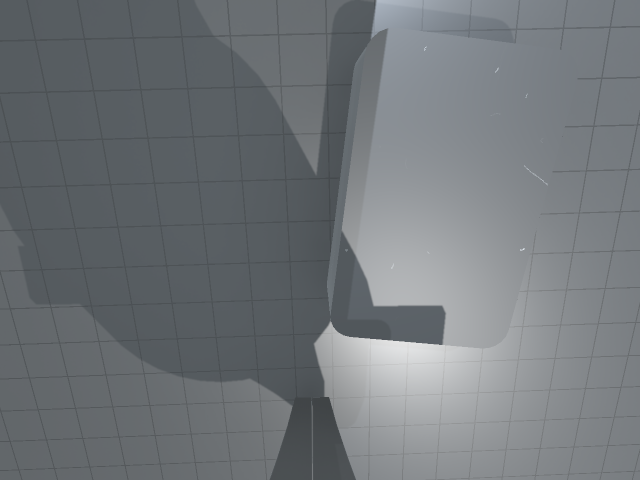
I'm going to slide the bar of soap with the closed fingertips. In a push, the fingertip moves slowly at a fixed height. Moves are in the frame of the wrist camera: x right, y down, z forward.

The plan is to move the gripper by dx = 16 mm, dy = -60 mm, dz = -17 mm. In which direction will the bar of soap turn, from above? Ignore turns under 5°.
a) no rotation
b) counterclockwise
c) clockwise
c
